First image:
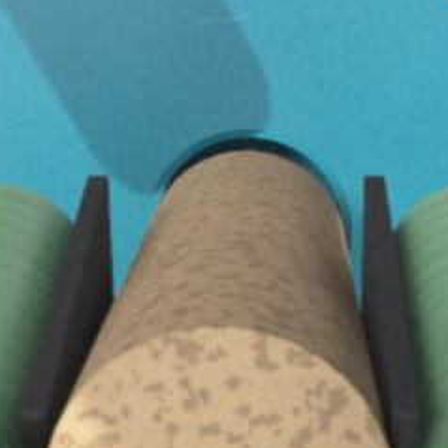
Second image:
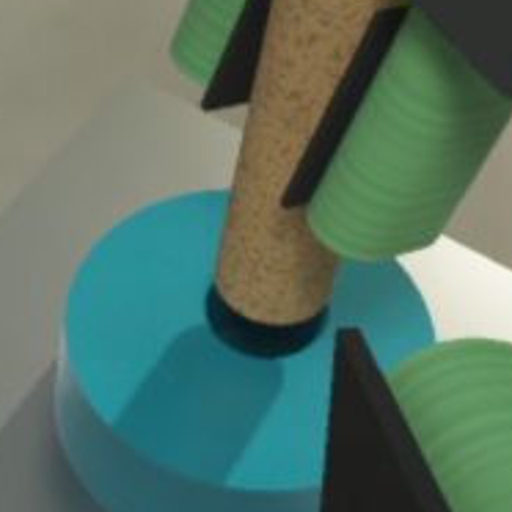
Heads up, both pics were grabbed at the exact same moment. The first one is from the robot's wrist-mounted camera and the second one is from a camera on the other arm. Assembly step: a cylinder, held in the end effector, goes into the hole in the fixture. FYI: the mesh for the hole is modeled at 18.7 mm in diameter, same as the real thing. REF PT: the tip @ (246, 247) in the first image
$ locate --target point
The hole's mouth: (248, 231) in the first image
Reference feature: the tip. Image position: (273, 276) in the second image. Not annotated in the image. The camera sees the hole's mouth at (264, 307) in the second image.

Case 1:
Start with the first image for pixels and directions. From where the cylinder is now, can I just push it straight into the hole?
Yes. It's lined up and straight, so push it straight in.
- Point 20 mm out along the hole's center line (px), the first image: (243, 273)
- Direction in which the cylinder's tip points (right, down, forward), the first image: [0.00, -0.18, 0.98]
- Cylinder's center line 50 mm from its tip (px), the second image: (334, 43)
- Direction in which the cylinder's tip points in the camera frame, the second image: [-0.03, 0.57, 0.82]
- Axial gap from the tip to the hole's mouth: 0.79 cm
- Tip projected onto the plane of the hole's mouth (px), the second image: (264, 307)
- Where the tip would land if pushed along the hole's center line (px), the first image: (248, 232)
